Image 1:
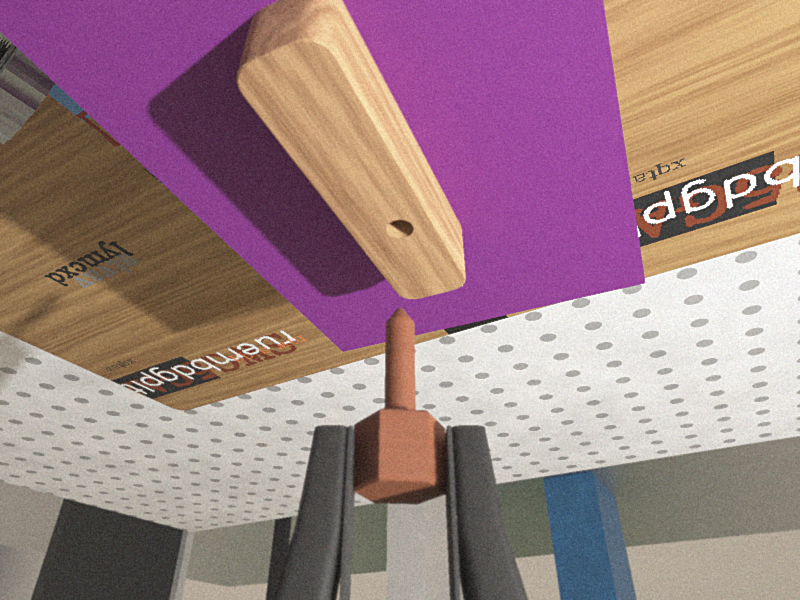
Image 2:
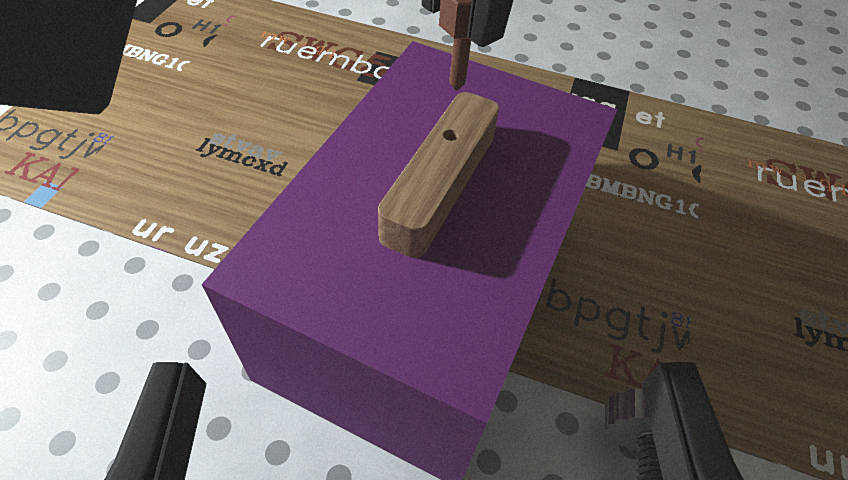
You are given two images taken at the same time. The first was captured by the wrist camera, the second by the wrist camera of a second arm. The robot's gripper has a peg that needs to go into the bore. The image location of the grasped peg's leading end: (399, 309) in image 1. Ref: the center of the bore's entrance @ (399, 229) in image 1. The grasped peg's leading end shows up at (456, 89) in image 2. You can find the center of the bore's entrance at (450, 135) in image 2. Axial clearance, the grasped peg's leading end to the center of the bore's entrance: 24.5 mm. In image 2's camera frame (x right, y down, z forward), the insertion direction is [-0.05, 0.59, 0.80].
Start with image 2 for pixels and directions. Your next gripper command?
It's lined up and straight, so push it straight in.
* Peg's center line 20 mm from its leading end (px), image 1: (399, 388)
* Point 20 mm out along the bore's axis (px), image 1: (399, 293)
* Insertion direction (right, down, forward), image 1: [0.00, -0.82, 0.57]
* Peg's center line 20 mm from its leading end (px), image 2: (461, 45)
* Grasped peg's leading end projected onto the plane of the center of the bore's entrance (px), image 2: (451, 134)
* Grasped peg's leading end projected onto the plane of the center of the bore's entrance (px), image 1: (399, 229)
